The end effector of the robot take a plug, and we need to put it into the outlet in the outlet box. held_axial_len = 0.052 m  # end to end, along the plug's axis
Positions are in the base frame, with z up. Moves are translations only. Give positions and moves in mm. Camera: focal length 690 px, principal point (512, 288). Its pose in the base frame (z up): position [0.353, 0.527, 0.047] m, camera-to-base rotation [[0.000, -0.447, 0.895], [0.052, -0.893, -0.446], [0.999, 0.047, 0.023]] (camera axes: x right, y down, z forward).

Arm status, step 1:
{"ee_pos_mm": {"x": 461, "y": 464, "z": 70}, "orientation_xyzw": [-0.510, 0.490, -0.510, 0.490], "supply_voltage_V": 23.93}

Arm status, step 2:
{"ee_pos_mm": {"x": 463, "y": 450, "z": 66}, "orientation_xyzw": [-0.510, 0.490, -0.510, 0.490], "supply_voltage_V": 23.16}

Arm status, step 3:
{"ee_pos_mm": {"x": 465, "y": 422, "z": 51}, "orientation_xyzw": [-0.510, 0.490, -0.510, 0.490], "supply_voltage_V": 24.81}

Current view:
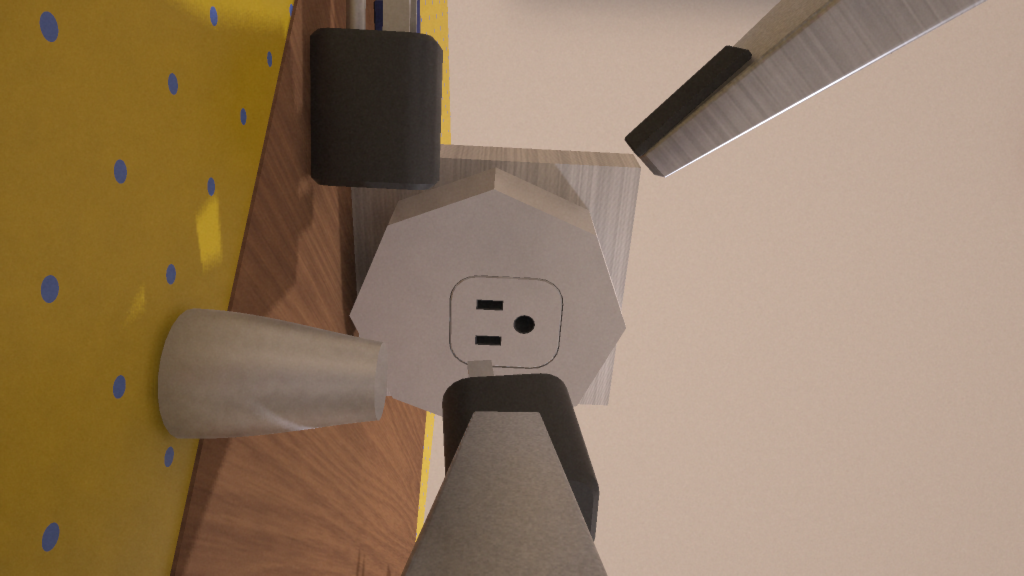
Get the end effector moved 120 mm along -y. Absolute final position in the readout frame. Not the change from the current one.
{"x": 465, "y": 302, "z": 51}
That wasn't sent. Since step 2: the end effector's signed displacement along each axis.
{"x": 2, "y": -28, "z": -15}
